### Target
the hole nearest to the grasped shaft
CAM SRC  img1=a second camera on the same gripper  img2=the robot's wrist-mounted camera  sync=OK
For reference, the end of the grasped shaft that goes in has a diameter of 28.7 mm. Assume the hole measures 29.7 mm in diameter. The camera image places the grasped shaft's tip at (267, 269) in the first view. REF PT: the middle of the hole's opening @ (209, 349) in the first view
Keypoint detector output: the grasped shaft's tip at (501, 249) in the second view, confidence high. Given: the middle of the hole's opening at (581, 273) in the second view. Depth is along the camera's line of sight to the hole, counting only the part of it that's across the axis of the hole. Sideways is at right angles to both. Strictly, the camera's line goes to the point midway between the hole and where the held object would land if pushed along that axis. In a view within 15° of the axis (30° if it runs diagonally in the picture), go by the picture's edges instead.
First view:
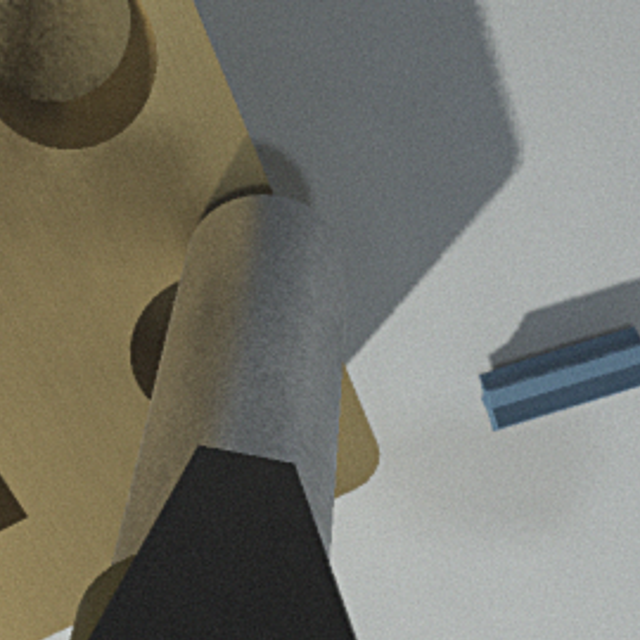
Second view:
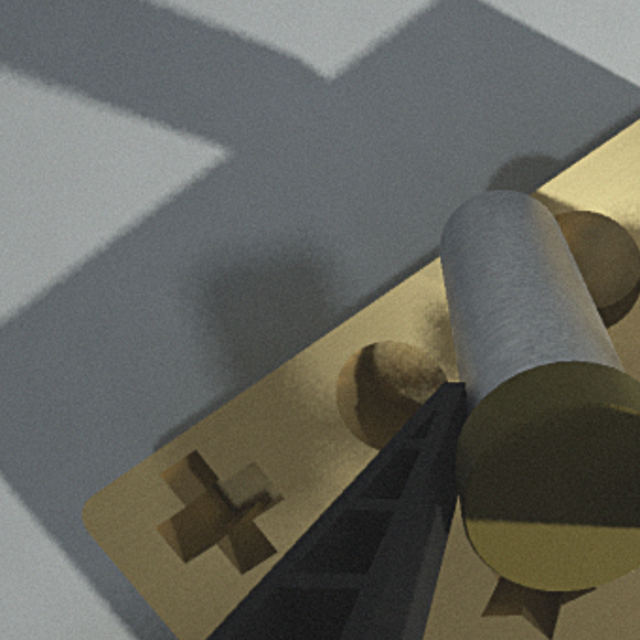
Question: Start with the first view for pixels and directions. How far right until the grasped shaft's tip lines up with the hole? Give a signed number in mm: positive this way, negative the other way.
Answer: -15.9
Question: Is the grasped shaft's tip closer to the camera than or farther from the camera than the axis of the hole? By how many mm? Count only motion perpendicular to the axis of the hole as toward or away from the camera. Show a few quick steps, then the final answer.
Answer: Leading end at (267, 269), hole at (209, 349)
Gap along the axis ≈ 5.2 mm
Pushed straight in, it lands at (260, 259)
Its miss has a component of 55.2 px closer to the camera
Scale that way ≈ 5.08 px/mm
Offset = 55.2 / 5.08 = 10.9 mm
So: 10.9 mm closer
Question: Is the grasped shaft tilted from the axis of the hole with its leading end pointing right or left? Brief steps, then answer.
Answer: Leading end at (267, 269)
50 mm back along its center line: (239, 451)
If it were straight, that would be at (344, 392)
The difference has a component of 120.3 px left
At about 6.89 px/mm, that's 120.3 / 6.89 = 17.5 mm
Its tail end leans asin(17.5 / 50) = 20° that way, so its leading end points right
So: right
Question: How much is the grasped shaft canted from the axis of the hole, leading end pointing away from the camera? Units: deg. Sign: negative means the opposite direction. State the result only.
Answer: -3
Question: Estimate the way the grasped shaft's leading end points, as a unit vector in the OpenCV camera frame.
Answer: [0.07, -0.70, 0.71]
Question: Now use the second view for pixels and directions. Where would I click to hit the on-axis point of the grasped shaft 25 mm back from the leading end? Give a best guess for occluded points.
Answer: (515, 293)
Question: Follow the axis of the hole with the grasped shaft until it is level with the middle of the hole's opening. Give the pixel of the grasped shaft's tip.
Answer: (505, 246)
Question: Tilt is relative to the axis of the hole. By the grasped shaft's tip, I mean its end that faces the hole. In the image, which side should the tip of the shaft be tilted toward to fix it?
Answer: Right
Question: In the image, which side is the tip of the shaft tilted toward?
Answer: Left
